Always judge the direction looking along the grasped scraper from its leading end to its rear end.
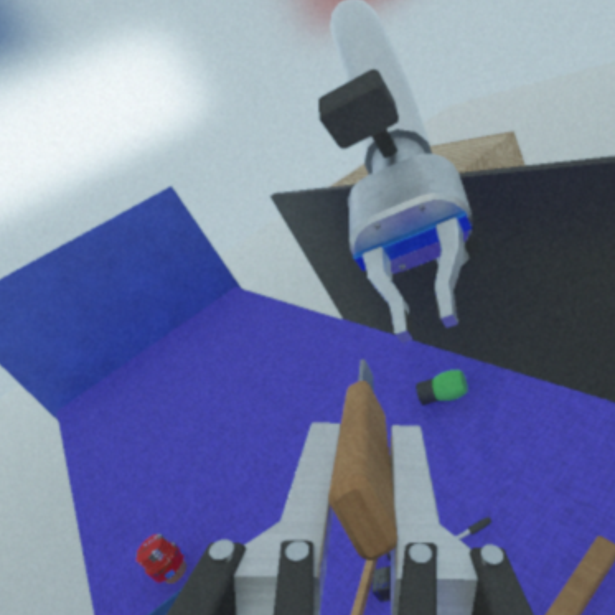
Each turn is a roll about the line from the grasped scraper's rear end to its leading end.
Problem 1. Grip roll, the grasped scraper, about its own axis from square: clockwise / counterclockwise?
Clockwise
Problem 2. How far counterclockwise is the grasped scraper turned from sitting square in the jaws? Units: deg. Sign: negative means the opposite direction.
-31
